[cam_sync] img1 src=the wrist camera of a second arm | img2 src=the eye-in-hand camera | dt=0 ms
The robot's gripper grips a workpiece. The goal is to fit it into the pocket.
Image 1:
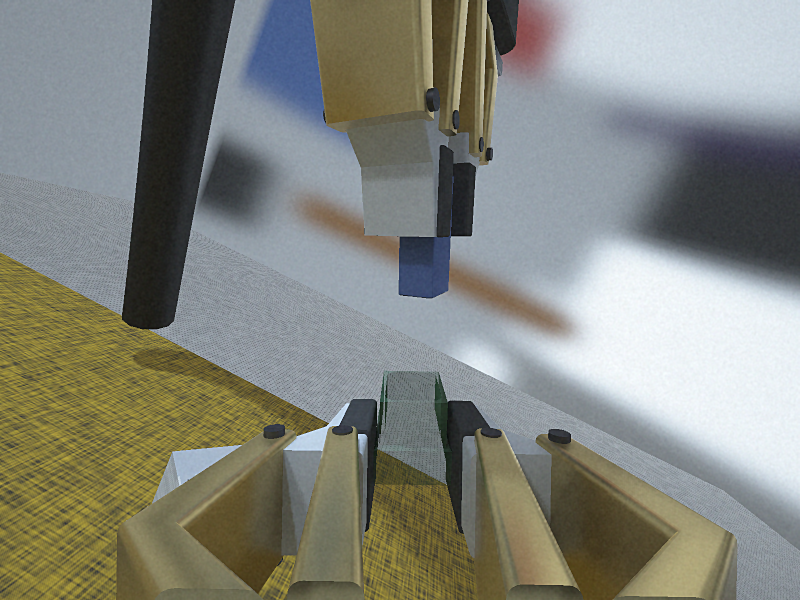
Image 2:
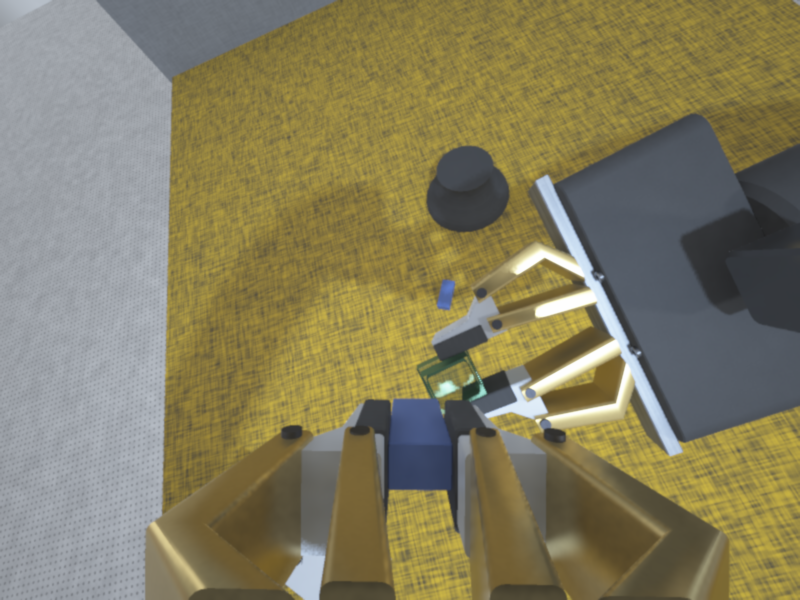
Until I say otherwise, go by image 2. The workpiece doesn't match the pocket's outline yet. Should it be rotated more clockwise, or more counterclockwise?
It should be rotated more counterclockwise.
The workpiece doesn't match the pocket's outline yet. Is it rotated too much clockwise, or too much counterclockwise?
It's rotated too much clockwise.
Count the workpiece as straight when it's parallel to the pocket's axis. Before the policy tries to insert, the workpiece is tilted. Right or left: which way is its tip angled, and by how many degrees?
Left, 2 degrees
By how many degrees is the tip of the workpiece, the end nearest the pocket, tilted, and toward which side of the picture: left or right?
2° to the left
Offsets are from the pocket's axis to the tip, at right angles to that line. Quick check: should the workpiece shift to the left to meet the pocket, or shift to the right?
It should shift to the right.
